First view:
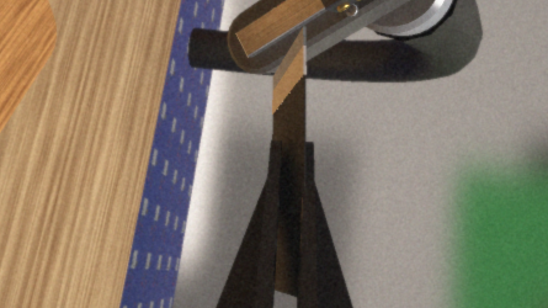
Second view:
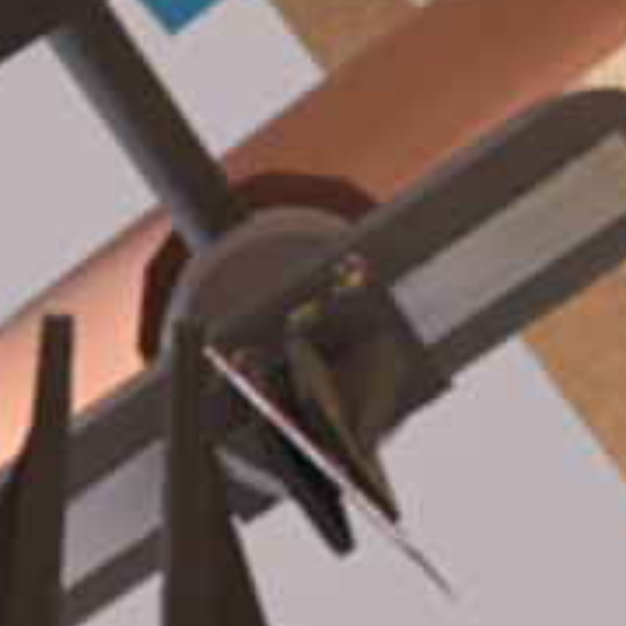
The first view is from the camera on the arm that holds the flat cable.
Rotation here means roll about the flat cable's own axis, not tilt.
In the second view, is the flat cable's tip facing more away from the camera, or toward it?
toward
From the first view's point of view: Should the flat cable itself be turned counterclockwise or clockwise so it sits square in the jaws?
counterclockwise
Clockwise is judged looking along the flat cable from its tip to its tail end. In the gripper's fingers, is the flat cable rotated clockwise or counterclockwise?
counterclockwise
